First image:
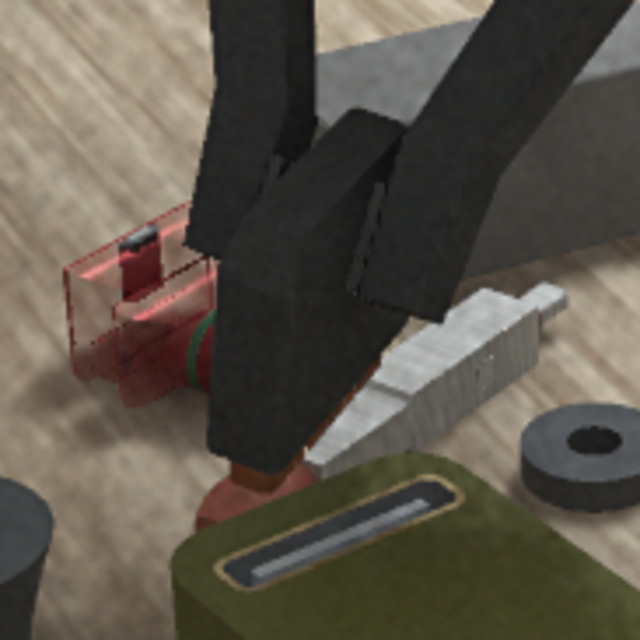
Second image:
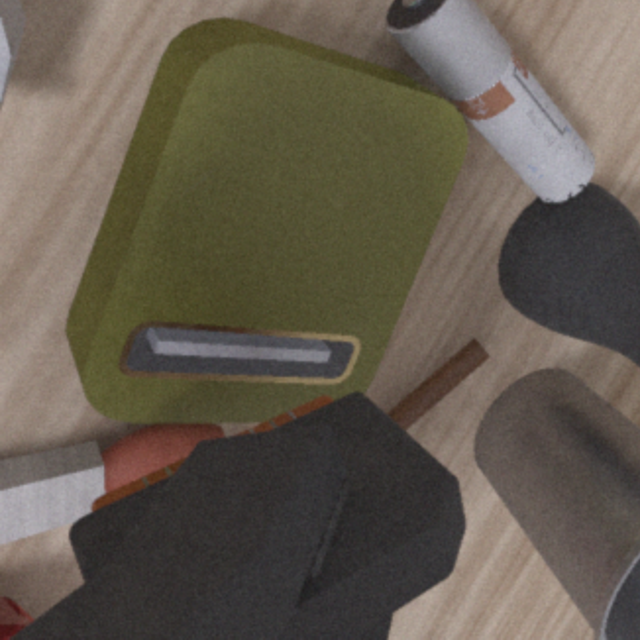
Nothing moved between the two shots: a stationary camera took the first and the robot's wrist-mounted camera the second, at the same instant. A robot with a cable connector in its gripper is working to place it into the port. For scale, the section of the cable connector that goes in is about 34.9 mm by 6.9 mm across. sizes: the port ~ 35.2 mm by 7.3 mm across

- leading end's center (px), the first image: (306, 420)
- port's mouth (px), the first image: (341, 532)
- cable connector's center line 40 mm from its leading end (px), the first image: (327, 177)
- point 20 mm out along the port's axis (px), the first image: (334, 404)
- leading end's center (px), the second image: (224, 460)
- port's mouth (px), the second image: (250, 355)
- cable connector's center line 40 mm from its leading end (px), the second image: (330, 612)
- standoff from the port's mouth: 10.7 mm
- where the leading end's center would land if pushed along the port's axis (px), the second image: (204, 420)
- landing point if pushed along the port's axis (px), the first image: (311, 486)

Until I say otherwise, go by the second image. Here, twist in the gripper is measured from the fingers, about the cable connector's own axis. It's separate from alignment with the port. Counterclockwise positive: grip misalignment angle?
-5°

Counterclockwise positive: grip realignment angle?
+5°

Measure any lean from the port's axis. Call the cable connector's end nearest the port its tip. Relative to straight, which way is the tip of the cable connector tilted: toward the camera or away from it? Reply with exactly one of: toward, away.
away

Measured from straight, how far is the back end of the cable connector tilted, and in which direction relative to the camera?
9°, toward the camera

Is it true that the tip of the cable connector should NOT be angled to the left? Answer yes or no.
yes

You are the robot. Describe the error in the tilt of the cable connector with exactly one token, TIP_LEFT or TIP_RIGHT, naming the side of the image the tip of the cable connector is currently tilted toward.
TIP_LEFT

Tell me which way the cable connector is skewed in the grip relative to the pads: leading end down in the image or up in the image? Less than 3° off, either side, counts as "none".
none

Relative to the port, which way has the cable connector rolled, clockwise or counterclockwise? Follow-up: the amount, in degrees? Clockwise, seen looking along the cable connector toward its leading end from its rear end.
counterclockwise, 29°

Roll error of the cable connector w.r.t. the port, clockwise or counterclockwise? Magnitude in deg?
counterclockwise, 29°

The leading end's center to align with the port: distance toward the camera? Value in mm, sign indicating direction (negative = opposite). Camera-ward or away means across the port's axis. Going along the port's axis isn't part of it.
7.3

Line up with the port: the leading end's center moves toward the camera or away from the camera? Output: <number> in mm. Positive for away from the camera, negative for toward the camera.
-7.3
